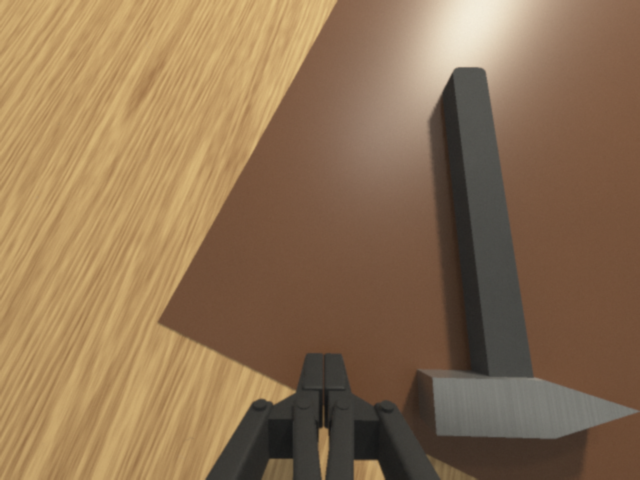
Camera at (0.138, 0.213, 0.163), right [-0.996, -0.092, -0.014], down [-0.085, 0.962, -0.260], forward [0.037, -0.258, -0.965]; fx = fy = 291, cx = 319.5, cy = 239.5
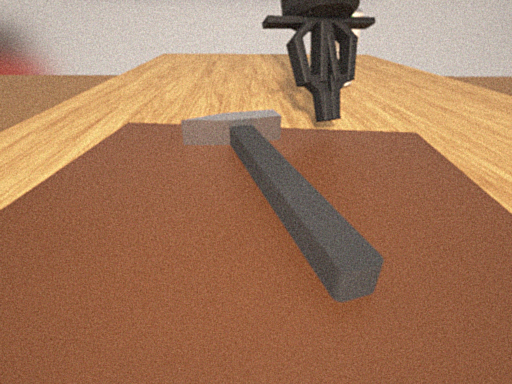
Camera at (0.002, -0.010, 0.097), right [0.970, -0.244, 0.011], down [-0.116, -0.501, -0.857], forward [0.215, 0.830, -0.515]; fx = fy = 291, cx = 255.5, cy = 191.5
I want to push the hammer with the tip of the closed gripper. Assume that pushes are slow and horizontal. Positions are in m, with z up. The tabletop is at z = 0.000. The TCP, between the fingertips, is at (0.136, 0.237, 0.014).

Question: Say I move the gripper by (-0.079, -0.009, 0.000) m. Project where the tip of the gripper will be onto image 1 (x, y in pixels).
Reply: (492, 366)

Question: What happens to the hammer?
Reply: It slides along with almost no turn.

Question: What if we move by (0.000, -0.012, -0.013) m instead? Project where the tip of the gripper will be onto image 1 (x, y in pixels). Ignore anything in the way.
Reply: (325, 340)
